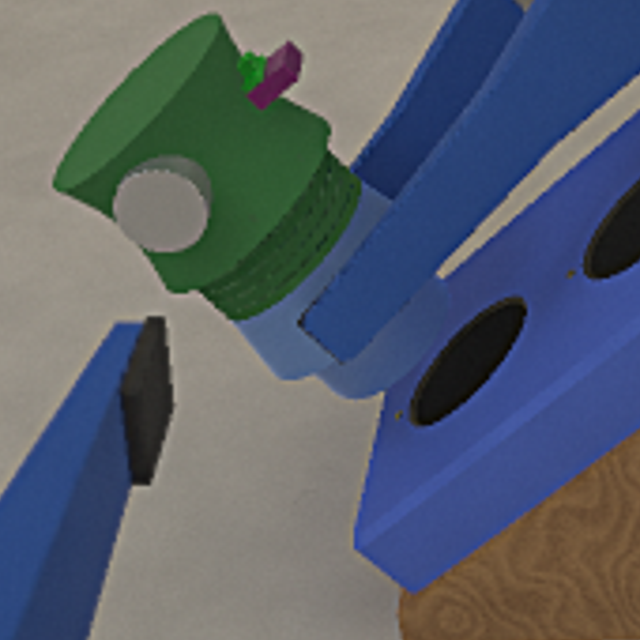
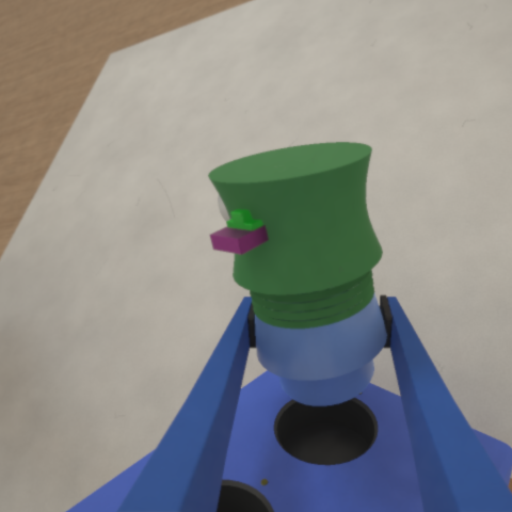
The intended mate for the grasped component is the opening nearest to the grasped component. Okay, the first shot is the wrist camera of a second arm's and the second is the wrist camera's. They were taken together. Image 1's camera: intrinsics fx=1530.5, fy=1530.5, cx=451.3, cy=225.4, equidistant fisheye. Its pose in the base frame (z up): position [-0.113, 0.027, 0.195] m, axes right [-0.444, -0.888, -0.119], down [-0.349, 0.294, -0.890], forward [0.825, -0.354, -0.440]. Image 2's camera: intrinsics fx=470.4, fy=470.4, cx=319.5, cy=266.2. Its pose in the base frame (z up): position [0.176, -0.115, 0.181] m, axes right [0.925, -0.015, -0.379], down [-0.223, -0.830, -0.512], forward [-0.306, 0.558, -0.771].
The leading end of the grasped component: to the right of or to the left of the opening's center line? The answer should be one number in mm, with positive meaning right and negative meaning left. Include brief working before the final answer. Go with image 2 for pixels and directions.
Tip at x=327, y=375, opening at x=325, y=424
Gap along the axis ≈ 14.0 mm
Pushed straight in, it lands at x=327, y=410
Its miss has a component of 1.2 px right
Scale that way ≈ 3.11 px/mm
Offset = 1.2 / 3.11 = 0.4 mm
=> 0.4
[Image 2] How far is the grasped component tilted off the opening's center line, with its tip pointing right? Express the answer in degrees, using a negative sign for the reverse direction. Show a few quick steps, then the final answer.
Tip at x=327, y=375
50 mm back along its center line: x=301, y=226
If it were straight, that would be at x=328, y=224
The difference has a component of 27.0 px left
At about 3.66 px/mm, that's 27.0 / 3.66 = 7.4 mm
Its tail end leans asin(7.4 / 50) = 9° that way, so its tip points right
=> 9
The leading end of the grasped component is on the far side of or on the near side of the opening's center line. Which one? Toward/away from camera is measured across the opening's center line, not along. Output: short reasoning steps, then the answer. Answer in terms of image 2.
Image 2: tip at x=327, y=375, opening at x=325, y=424
Image 1: tip at x=393, y=340, opening at x=466, y=360
Let g be the gap along the axis, d the offset away from image 2's camera, and s the offset to the right in image 2
s ≈ 0.4 mm
In image 2 it looks 14.7 mm out along the axis: 0.74 g + 0.67 d = 14.7
In image 1 it looks 6.4 mm across the axis (down is positive): 0.99 d + 0.17 s = 6.4
Solving: g = 14.1 mm, d = 6.4 mm
=> Far side
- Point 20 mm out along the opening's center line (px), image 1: x=392, y=294
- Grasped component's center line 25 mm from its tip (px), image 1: x=303, y=257
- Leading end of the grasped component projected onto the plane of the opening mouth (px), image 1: x=445, y=386
